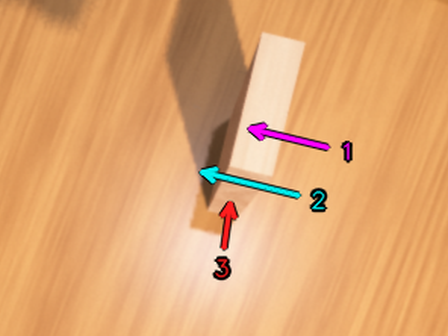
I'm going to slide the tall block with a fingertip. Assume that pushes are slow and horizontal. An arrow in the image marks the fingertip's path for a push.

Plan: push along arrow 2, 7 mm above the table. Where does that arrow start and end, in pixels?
From (297, 195) to (202, 172)

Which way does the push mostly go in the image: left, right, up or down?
left

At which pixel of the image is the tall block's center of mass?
(247, 141)

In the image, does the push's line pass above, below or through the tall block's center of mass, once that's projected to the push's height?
Below it

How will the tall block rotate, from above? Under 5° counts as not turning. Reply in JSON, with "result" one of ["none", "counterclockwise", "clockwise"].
{"result": "clockwise"}
